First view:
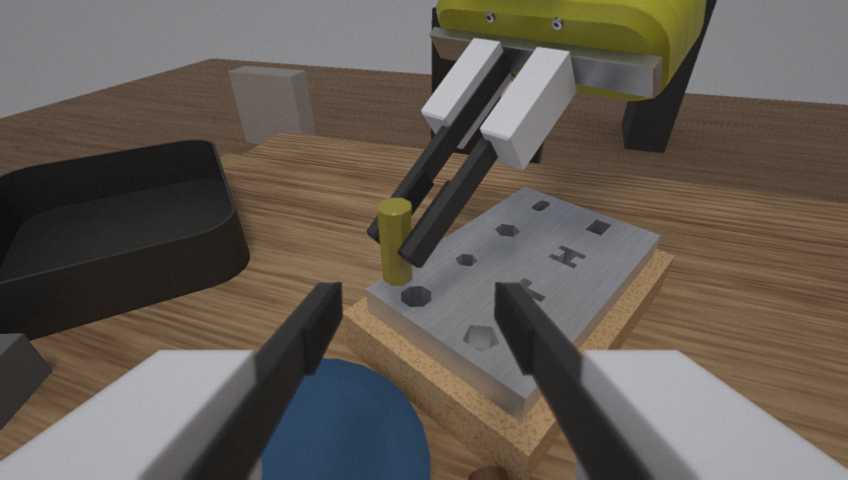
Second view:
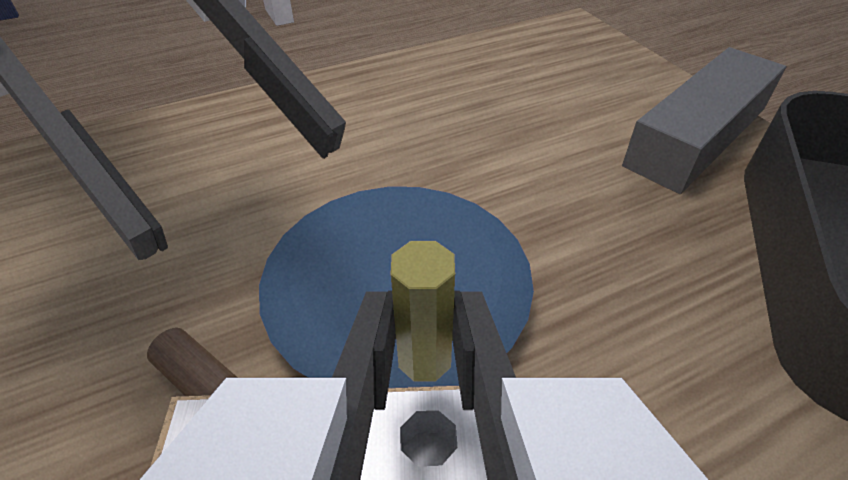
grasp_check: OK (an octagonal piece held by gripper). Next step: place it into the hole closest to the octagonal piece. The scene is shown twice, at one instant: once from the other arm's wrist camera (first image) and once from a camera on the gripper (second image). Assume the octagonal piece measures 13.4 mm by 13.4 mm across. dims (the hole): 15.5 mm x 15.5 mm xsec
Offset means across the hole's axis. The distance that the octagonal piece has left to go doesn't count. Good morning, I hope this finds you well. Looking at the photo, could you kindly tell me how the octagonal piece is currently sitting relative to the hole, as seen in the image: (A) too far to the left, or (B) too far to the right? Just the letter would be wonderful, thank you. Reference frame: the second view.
A
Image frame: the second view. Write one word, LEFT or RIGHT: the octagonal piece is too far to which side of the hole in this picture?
LEFT
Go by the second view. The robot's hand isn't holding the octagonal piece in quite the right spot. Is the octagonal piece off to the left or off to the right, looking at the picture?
It's off to the left.
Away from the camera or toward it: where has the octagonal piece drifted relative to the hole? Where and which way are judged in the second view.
Away from it
